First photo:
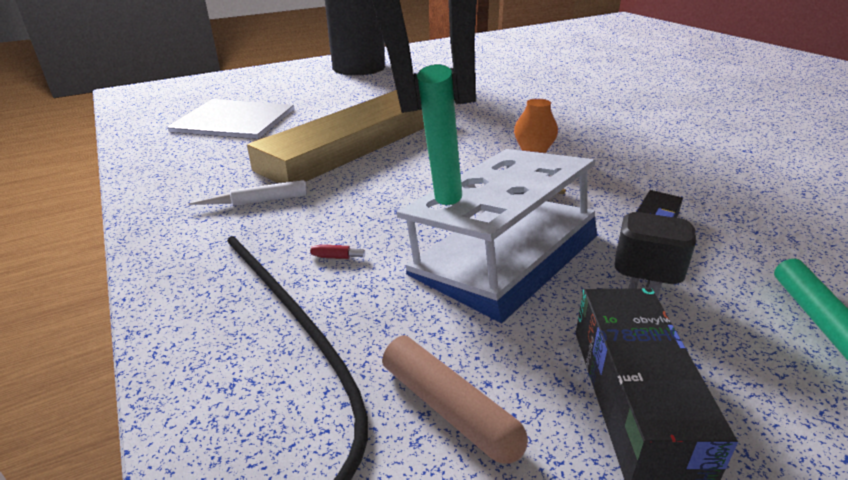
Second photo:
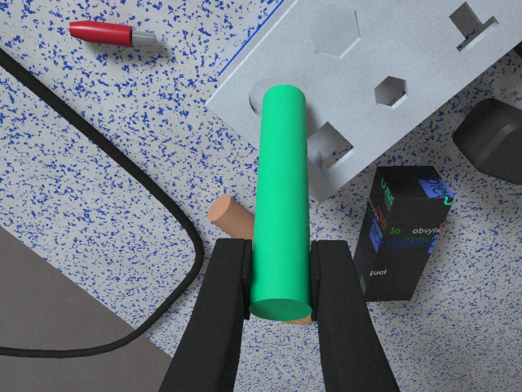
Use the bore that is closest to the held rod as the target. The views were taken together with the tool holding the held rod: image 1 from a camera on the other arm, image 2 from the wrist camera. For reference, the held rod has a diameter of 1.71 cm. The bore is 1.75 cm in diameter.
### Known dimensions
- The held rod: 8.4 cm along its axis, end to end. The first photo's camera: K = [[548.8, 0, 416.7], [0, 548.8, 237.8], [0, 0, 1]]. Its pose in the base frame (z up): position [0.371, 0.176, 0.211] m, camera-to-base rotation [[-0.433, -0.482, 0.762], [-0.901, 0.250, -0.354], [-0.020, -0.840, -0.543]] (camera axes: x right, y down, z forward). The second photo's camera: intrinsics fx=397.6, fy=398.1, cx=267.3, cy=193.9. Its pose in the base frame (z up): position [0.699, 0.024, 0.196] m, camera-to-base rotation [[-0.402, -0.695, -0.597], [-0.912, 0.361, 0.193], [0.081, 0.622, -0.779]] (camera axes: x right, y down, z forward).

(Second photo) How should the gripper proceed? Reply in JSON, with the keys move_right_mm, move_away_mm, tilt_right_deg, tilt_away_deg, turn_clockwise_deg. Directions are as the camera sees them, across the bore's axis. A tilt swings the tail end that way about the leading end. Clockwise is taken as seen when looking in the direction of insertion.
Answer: {"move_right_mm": -5.5, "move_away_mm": 0.5, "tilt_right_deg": -1, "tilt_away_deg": -21, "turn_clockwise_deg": 0}
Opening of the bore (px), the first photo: (440, 203)
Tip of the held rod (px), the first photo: (448, 195)
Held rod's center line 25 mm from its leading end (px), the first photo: (444, 164)
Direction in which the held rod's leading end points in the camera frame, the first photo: [0.13, 0.66, 0.74]
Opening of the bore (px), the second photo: (270, 99)
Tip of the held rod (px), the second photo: (284, 102)
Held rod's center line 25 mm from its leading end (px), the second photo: (283, 149)
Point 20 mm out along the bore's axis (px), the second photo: (268, 117)
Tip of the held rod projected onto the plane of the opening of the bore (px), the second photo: (284, 98)
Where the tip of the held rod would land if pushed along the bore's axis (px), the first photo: (449, 201)
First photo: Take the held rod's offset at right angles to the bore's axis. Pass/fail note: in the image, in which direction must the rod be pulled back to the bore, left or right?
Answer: Left
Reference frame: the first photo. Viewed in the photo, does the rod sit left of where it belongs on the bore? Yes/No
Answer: No
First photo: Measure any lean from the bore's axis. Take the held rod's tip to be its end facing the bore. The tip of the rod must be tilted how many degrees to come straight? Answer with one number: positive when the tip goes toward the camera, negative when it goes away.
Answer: +22°
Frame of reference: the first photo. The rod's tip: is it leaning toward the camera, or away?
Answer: away
